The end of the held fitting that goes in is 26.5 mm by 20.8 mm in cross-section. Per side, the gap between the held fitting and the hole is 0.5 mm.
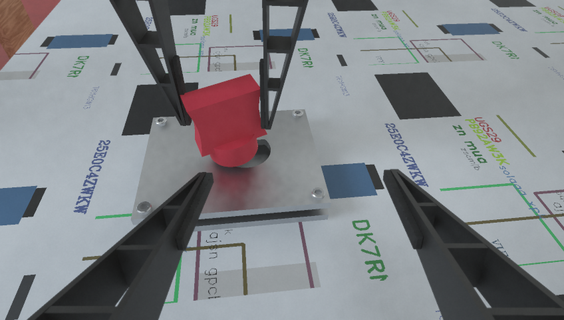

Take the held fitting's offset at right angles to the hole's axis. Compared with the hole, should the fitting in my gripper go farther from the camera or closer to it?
It should go farther from the camera.
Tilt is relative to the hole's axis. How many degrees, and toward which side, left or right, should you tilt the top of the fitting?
6 degrees, right
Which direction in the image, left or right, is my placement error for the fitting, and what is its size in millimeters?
Left, 6.6 mm
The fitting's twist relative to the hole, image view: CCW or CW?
CCW
